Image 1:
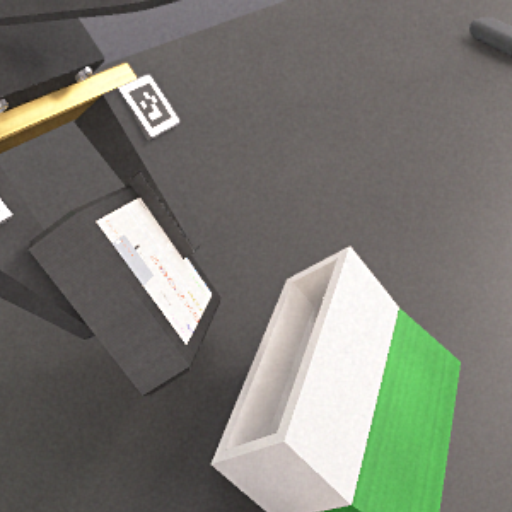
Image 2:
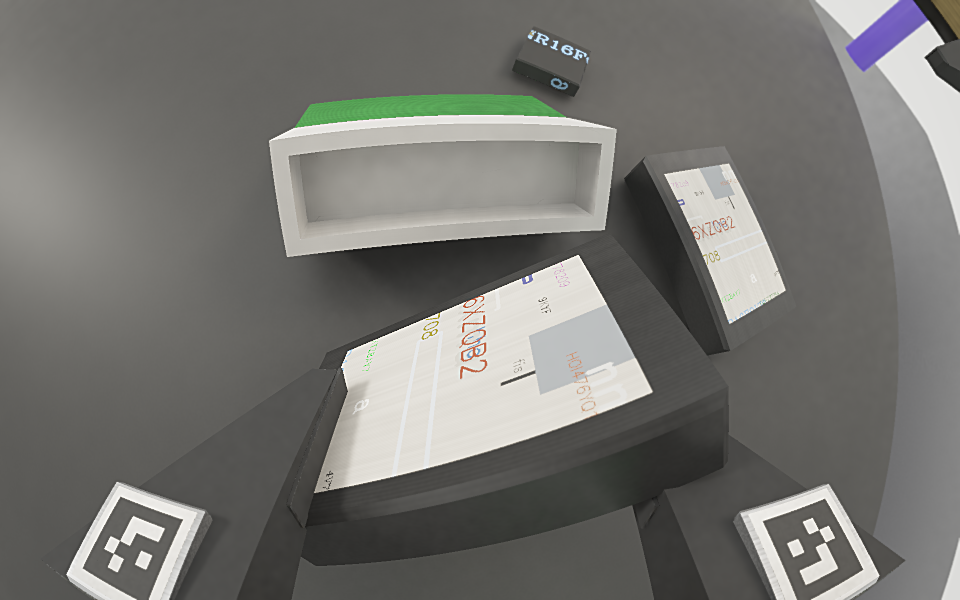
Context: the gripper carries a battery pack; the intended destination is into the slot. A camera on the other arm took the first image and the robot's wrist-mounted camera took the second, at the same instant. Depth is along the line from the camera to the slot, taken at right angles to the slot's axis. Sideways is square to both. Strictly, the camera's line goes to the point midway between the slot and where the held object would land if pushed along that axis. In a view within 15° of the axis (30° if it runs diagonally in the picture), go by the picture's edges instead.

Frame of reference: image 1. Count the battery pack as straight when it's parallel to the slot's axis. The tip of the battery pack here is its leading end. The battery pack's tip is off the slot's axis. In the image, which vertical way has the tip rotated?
Down
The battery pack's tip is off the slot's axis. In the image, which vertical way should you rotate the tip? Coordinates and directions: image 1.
Up
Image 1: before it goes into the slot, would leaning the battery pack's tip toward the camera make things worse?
yes
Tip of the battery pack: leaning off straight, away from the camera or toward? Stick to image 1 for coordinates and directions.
Toward
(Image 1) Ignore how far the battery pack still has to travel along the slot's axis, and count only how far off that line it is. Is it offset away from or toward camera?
Away
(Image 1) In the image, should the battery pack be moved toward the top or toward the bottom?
Top
